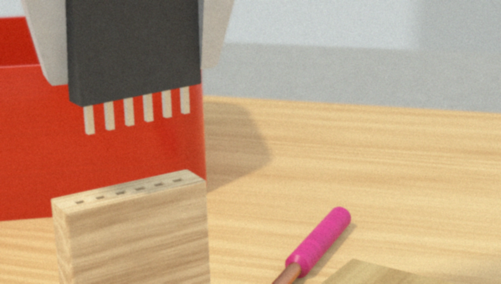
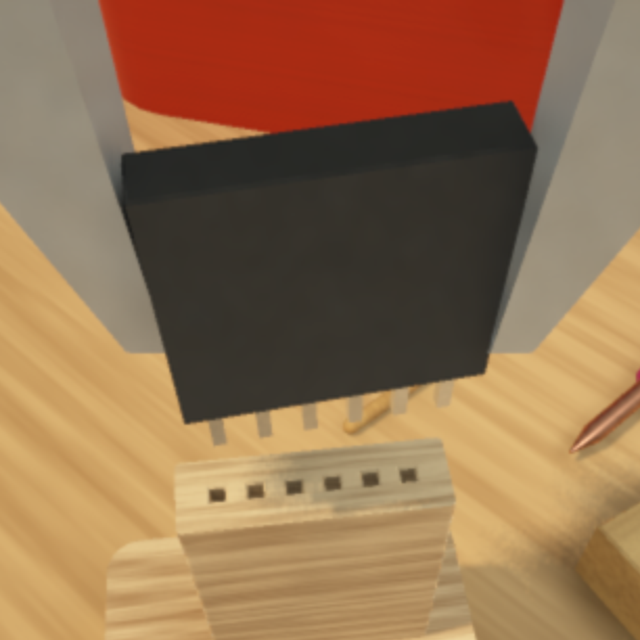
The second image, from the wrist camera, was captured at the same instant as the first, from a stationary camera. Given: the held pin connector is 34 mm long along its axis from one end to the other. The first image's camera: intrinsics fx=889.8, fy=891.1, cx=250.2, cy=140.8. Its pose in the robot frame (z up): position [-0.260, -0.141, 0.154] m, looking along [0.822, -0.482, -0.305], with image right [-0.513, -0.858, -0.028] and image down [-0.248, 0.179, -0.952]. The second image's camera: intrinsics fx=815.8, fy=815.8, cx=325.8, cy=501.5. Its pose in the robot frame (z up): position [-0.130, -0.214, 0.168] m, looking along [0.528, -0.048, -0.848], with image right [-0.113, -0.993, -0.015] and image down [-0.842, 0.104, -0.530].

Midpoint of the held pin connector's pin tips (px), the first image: (139, 122)
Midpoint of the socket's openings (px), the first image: (130, 190)
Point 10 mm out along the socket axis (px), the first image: (127, 151)
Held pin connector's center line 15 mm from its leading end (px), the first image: (135, 60)
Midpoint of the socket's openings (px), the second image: (313, 484)
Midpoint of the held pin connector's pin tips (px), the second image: (331, 420)
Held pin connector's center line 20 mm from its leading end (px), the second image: (330, 287)
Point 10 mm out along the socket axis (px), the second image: (310, 439)
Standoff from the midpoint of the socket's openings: 1.74 cm
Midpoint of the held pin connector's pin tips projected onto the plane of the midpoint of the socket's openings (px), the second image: (333, 502)
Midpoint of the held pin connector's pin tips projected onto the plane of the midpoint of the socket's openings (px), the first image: (144, 192)
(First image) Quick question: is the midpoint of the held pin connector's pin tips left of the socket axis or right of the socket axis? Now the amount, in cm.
0.33 cm right
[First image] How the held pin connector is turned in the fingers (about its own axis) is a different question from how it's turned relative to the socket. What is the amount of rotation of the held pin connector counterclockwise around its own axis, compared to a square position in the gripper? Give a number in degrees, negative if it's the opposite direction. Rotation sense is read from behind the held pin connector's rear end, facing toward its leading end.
+11
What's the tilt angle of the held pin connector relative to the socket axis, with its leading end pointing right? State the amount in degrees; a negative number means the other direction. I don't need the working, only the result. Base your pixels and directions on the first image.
0
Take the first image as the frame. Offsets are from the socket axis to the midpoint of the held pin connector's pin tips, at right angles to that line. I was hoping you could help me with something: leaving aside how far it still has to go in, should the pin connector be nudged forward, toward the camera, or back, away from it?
back
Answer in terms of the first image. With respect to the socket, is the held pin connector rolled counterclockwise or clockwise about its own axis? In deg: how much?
5 deg counterclockwise
